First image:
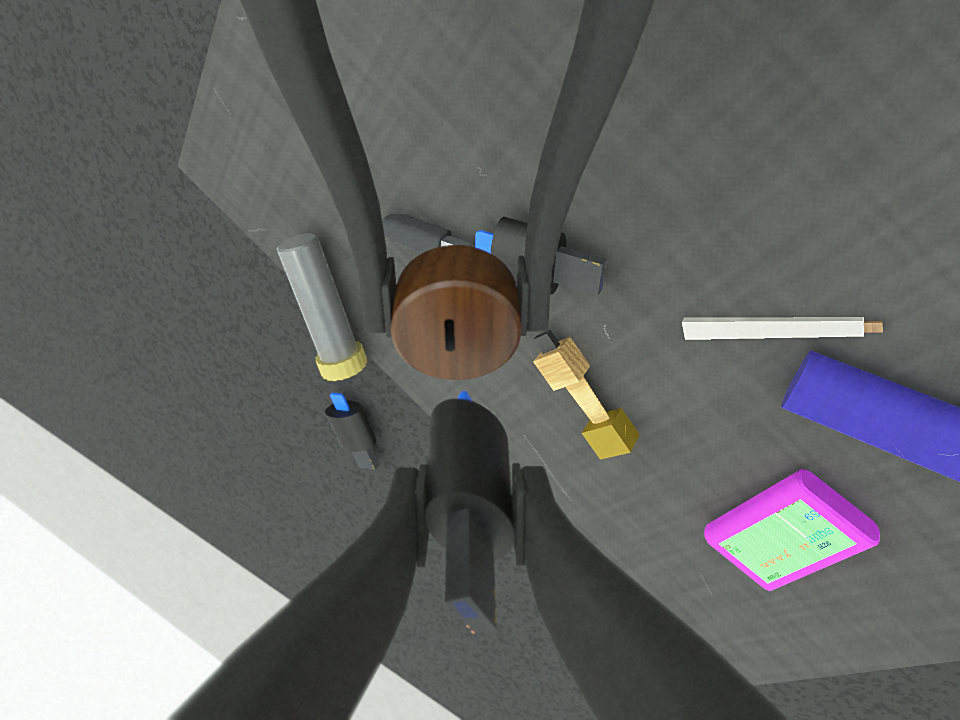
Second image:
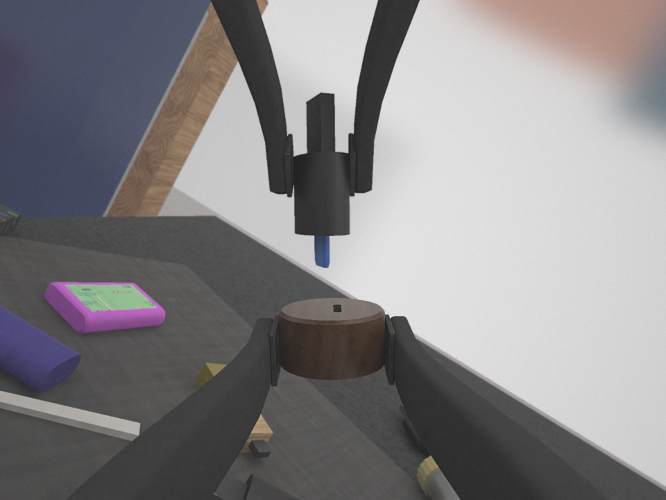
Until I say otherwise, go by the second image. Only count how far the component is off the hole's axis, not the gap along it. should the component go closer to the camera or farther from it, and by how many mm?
closer to the camera, 11.8 mm

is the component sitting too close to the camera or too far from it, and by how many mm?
too far from the camera, 11.8 mm

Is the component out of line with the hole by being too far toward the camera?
No

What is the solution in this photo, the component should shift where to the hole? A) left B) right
B

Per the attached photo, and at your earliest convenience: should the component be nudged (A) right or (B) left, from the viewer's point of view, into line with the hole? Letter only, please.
A
